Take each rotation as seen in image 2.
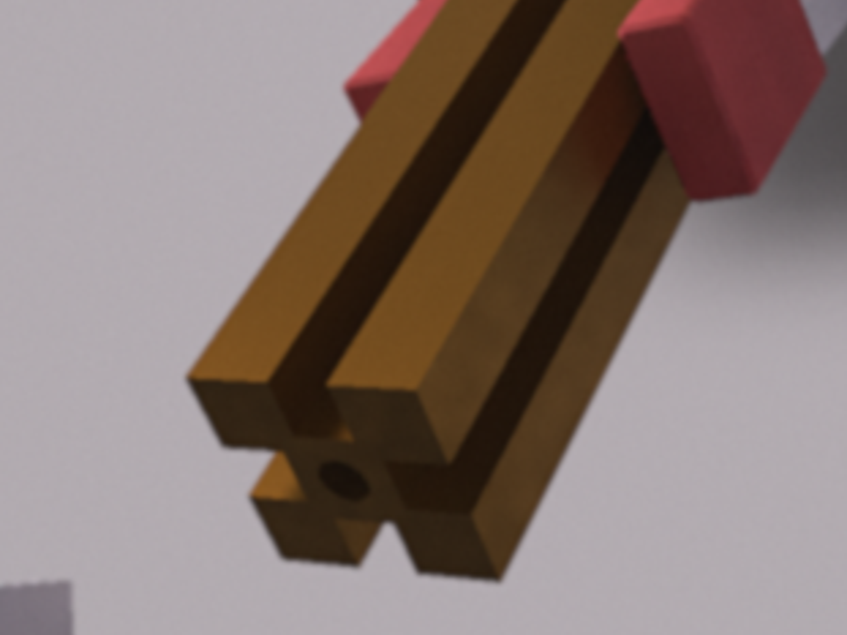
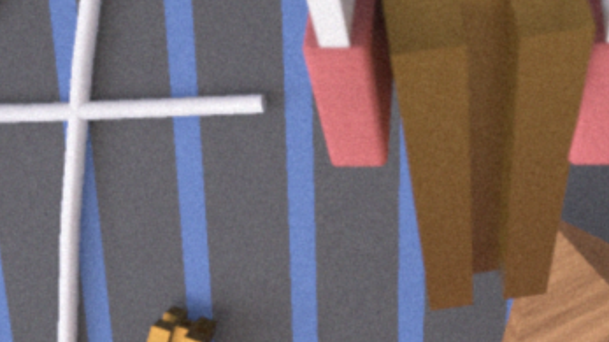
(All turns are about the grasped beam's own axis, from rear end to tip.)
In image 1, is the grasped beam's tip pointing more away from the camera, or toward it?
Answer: Toward

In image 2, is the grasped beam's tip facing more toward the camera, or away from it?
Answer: Away

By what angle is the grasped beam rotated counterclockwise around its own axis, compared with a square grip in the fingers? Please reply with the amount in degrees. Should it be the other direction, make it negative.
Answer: 9.0
